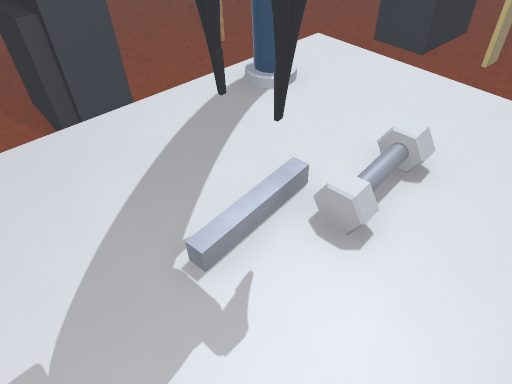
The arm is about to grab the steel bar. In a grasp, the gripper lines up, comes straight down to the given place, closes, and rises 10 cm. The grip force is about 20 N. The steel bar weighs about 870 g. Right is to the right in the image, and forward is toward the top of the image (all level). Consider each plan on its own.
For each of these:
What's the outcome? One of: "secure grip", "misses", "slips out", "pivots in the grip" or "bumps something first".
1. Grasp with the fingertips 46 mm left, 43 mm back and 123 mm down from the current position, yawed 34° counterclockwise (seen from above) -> pivots in the grip
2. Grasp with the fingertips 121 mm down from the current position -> secure grip
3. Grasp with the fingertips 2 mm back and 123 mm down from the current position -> secure grip
